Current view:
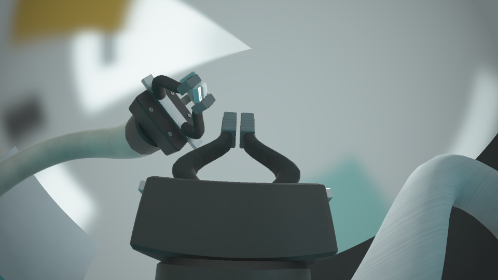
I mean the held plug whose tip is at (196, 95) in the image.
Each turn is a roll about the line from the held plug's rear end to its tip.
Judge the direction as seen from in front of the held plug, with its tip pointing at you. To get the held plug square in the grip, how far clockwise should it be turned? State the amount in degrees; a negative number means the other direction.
-29.7

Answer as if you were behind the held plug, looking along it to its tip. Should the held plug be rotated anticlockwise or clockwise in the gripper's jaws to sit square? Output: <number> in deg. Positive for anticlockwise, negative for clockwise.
-29.7
